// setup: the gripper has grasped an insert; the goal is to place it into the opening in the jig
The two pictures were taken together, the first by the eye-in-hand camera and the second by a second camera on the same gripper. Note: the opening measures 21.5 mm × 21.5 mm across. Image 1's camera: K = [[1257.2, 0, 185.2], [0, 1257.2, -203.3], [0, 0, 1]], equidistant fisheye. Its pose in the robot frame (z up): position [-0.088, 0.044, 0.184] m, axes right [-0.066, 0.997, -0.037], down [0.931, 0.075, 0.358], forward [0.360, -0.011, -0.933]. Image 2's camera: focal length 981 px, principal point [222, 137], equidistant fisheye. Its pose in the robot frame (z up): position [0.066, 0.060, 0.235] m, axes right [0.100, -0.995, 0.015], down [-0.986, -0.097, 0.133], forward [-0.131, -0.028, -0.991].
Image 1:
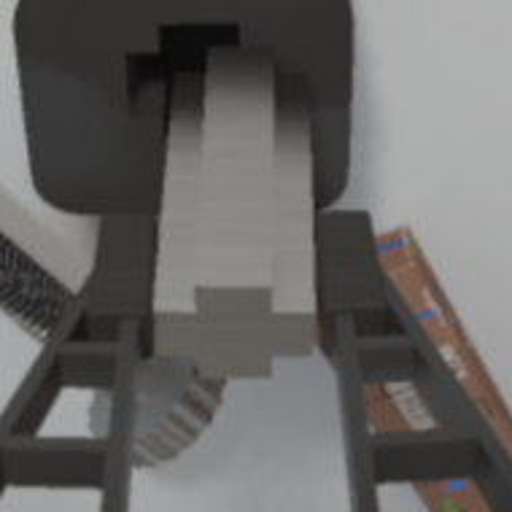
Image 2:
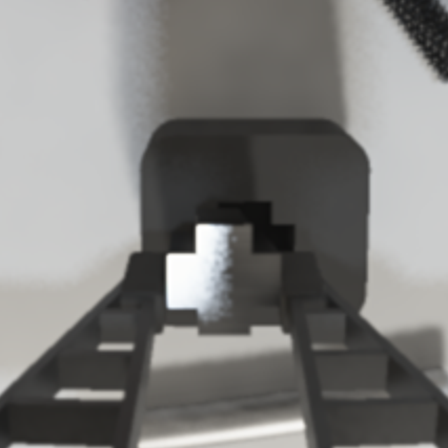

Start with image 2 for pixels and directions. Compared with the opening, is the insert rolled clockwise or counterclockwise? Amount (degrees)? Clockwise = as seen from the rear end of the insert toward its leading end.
0.0 degrees
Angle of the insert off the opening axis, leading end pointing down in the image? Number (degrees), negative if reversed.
7.8
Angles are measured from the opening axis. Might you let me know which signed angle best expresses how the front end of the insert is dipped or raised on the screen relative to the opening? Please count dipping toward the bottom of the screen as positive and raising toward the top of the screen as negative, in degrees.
+7.8°
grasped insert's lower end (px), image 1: [241, 96]
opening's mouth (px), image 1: [200, 85]
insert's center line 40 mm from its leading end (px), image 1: [235, 316]
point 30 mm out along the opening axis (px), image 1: [193, 218]
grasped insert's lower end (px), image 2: [216, 252]
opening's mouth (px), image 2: [244, 250]
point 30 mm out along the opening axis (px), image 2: [250, 290]
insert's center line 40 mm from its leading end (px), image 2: [223, 279]
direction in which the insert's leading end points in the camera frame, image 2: [-0.04, 0.00, 1.00]
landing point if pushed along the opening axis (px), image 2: [216, 249]
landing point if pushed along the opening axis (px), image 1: [241, 86]
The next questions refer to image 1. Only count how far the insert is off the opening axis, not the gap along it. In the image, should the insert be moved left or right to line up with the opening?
Left
